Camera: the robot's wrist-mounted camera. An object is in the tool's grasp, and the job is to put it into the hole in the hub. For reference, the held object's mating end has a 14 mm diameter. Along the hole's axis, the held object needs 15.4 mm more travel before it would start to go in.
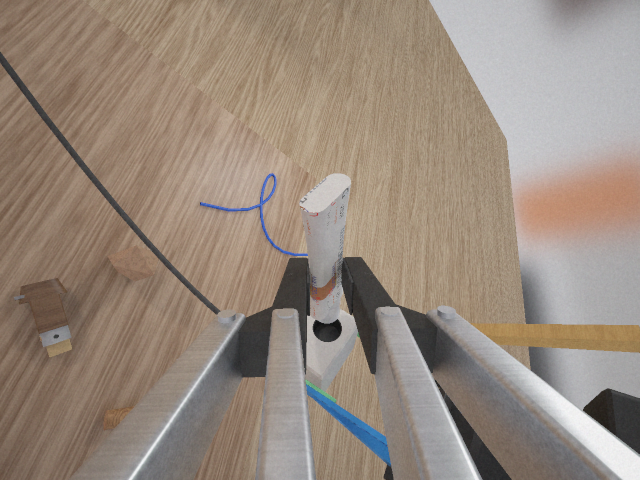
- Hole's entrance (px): (327, 327)
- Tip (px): (326, 312)
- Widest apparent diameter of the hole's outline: 28 px
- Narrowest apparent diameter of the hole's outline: 26 px
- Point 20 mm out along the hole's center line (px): (329, 310)
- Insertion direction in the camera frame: [-0.03, 0.67, 0.74]
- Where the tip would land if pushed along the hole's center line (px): (325, 325)
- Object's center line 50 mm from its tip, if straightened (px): (332, 252)
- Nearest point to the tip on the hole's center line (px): (328, 314)
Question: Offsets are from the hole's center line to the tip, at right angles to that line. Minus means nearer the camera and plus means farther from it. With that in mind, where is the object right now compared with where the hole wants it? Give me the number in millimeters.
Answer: +2 mm
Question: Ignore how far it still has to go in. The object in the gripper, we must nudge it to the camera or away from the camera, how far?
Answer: To the camera, 2 mm.
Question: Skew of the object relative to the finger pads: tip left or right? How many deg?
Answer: Right, 2.1 degrees
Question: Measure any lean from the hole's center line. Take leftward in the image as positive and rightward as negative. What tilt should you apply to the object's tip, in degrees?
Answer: 2.7°
